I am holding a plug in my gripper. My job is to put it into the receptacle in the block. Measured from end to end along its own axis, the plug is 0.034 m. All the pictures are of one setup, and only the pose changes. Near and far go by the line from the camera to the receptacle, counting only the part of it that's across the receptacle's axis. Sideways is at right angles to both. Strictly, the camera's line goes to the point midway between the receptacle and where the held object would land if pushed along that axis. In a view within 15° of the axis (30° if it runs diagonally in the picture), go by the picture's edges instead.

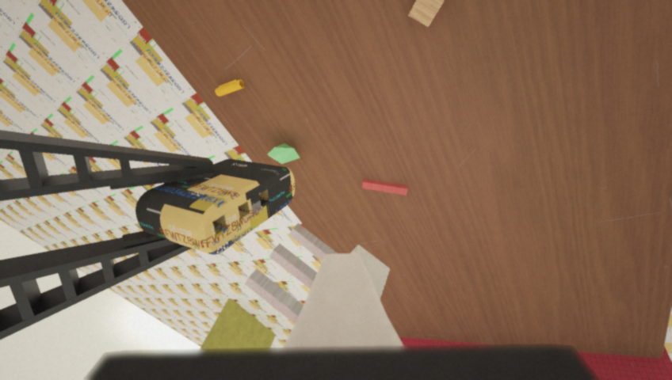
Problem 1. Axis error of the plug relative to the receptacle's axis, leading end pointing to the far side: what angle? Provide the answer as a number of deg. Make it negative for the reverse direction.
-27
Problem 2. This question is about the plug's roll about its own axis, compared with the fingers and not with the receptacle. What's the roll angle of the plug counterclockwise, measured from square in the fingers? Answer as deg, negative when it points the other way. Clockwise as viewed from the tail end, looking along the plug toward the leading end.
2
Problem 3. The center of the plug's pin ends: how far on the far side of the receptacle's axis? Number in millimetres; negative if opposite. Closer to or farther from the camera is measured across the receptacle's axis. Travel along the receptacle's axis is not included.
-12.6
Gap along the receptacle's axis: 25.9 mm

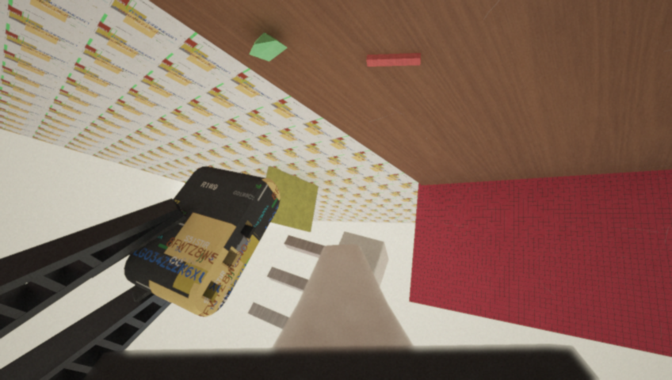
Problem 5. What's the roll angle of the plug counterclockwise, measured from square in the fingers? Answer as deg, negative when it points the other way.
32
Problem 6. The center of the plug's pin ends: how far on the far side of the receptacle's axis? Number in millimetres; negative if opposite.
-0.7
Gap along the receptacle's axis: 18.2 mm

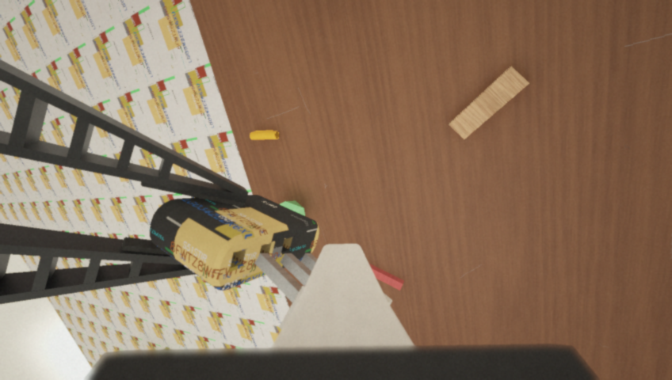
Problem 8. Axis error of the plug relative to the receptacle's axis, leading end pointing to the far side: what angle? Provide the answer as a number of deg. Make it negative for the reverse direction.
0
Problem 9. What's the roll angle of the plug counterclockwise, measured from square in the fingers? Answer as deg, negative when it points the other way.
-33
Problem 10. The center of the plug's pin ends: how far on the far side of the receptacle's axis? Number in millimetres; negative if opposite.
2.6
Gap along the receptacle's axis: 6.5 mm
